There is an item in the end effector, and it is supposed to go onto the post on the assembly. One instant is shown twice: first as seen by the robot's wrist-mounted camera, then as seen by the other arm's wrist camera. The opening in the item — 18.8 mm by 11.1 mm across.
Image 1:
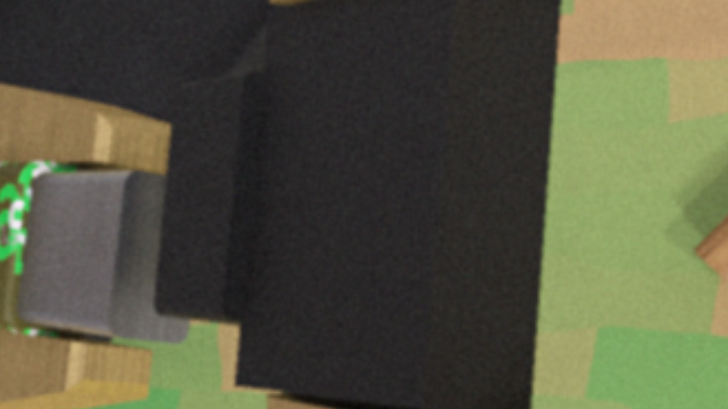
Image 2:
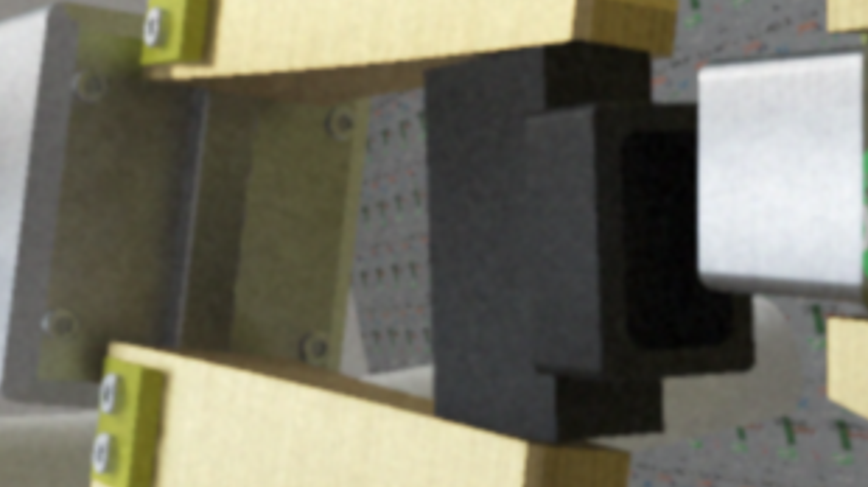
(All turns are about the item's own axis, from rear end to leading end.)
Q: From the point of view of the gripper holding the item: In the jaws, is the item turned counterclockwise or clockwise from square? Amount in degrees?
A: Clockwise, 7.8°

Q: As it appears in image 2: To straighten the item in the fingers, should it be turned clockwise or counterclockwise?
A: Clockwise

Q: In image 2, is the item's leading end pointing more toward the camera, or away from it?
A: Toward

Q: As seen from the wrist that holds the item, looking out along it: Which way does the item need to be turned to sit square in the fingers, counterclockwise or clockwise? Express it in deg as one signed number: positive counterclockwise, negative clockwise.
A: 7.8

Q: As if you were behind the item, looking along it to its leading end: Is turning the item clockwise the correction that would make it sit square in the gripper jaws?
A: No
